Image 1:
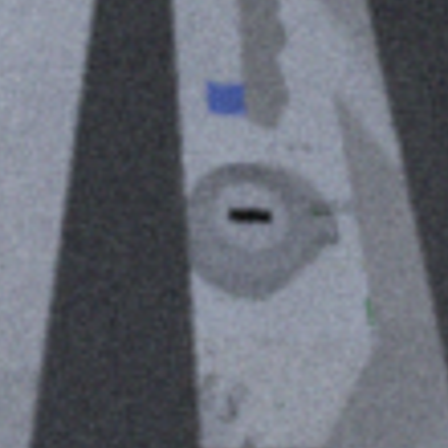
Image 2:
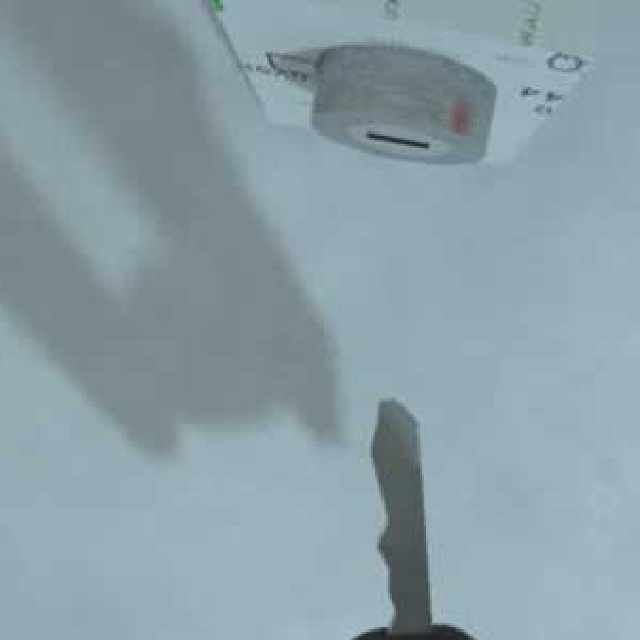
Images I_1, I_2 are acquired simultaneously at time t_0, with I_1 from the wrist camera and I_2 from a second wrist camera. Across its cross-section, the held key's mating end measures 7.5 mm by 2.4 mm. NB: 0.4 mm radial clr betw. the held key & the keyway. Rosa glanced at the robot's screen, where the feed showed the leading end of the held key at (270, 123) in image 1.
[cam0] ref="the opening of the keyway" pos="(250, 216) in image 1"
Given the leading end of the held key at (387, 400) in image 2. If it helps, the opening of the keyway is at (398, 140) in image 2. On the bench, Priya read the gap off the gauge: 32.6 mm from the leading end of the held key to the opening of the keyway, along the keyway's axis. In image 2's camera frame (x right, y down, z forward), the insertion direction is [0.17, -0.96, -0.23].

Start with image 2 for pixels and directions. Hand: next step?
Tilt the held key's back end 14° left, pivoting on its tip. Shift the held key 4.0 mm left and 5.3 mm farther from the camera. Then guide it straight in.
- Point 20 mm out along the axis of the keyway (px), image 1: (274, 146)
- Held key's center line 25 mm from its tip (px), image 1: (264, 12)
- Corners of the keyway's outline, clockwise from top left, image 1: (227, 207), (272, 209), (273, 224), (228, 222)
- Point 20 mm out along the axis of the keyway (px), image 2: (373, 298)
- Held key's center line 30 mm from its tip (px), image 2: (404, 610)
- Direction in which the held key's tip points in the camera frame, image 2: [-0.08, -0.96, -0.26]
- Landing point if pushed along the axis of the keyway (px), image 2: (431, 136)
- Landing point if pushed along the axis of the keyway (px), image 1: (231, 242)
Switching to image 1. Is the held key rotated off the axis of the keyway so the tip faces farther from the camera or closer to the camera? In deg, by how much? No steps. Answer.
Farther, 4°
